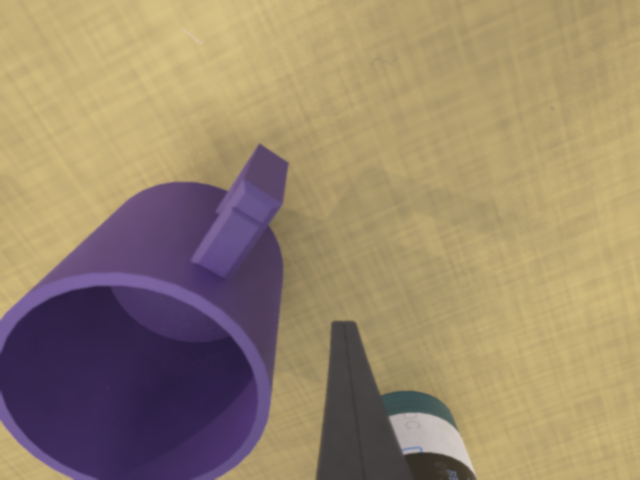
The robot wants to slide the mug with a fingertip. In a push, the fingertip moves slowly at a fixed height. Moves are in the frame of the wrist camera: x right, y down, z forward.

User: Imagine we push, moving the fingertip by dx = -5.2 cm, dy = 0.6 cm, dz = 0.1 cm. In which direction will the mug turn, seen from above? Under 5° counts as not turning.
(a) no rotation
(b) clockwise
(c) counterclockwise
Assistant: a
